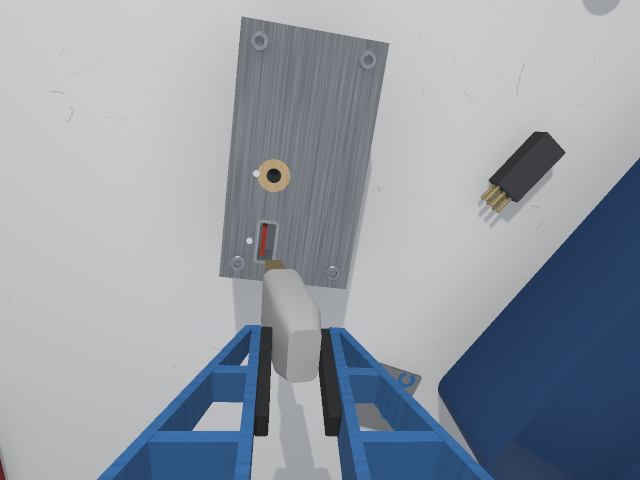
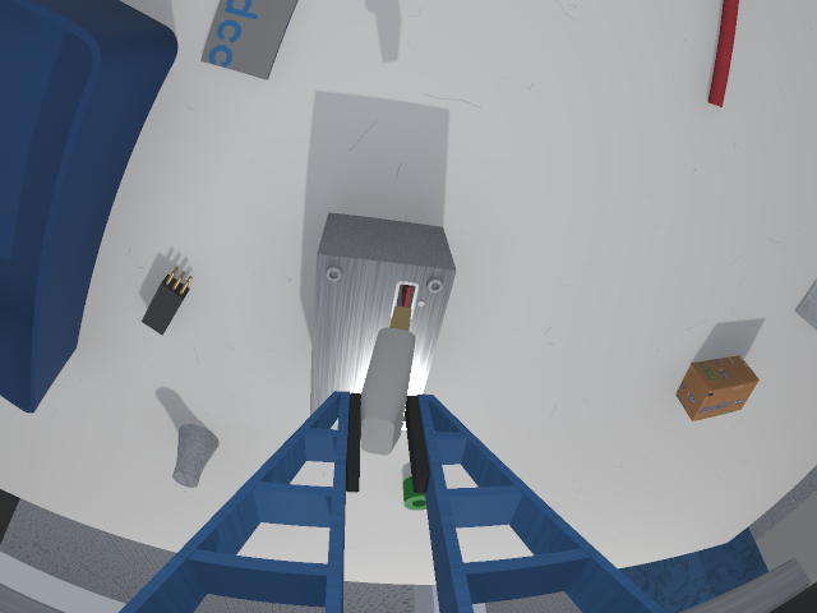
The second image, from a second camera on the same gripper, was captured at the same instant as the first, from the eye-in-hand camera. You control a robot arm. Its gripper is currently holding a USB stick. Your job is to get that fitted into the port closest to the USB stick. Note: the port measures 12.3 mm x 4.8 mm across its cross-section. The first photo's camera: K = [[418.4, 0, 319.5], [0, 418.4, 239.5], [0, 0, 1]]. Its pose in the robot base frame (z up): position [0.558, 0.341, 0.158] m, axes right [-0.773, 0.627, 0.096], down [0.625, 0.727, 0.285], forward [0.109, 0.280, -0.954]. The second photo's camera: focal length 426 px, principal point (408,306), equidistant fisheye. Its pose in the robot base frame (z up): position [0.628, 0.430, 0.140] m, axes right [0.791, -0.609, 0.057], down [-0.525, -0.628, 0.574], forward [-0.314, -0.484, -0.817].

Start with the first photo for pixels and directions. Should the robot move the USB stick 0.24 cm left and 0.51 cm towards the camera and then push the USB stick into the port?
No. Swing the USB stick's tail end 10 degrees left, pivoting on its tip. Roll it 4 degrees clockwise, as seen from its tail end. Then make that move, and push it straight in.
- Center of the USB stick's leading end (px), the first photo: (272,280)
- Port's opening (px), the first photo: (266,242)
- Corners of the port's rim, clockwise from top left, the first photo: (260,222), (276,224), (271,261), (256,259)
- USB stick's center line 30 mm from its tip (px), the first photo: (294,334)
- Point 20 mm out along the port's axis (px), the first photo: (264,263)
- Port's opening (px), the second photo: (404,301)
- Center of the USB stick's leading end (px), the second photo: (401,324)
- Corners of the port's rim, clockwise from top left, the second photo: (400,283), (415,285), (408,318), (393,316)
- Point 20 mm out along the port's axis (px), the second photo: (408,343)
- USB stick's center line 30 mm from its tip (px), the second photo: (383,407)
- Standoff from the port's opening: 1.87 cm
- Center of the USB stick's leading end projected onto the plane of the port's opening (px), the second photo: (398,287)
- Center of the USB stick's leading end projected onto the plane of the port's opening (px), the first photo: (272,258)
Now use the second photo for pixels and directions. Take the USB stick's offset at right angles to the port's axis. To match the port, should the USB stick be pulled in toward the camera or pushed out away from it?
Pushed out
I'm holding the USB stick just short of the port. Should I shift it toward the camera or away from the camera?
I should shift it away from the camera.
